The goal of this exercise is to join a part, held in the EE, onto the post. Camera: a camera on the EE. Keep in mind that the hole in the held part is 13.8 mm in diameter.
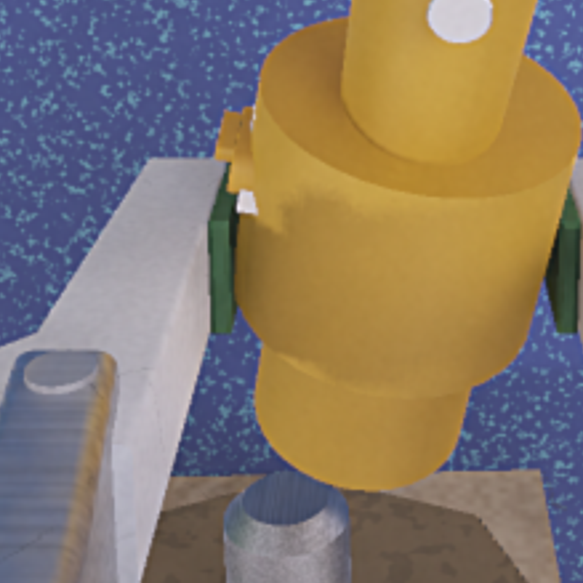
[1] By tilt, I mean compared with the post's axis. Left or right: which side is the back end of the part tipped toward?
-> Right
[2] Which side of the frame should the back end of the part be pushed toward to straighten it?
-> Left
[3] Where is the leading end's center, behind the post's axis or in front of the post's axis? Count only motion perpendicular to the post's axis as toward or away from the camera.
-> In front
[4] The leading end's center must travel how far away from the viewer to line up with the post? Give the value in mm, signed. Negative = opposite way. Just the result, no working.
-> +2.2
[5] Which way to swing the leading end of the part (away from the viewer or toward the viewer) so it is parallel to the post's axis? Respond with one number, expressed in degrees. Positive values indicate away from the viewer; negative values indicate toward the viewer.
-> -14
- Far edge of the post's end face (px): (285, 471)
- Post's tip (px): (285, 497)
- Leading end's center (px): (358, 407)
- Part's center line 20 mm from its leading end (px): (390, 247)
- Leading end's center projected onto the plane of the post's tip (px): (361, 506)
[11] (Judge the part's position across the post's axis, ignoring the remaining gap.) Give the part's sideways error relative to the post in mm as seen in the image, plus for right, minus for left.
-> +7.5 mm
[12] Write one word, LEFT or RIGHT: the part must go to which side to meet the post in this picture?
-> LEFT
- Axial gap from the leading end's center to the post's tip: 11.0 mm
